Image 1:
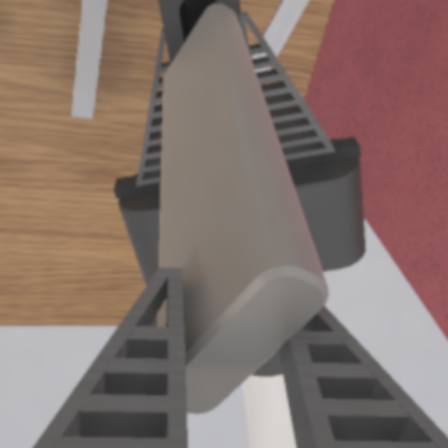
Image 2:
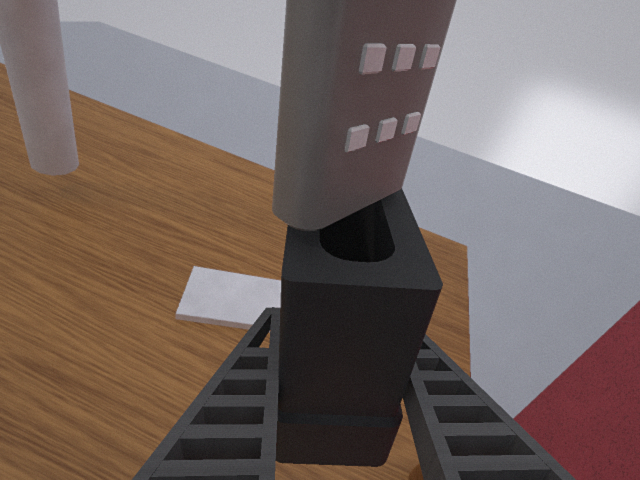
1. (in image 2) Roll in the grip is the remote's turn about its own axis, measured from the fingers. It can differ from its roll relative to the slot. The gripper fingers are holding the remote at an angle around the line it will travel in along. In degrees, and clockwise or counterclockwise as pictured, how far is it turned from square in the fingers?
28.1 degrees, clockwise
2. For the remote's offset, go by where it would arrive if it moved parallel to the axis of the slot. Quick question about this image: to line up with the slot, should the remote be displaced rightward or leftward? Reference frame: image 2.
It should be displaced rightward.
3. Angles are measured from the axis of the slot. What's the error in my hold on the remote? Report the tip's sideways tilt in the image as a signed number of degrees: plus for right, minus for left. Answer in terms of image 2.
-3.0°
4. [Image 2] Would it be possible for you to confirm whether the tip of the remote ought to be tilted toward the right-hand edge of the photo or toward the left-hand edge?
It ought to be tilted toward the right-hand edge.
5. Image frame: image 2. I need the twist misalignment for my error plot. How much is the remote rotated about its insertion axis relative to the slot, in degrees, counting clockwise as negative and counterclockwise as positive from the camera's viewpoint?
-41.8°
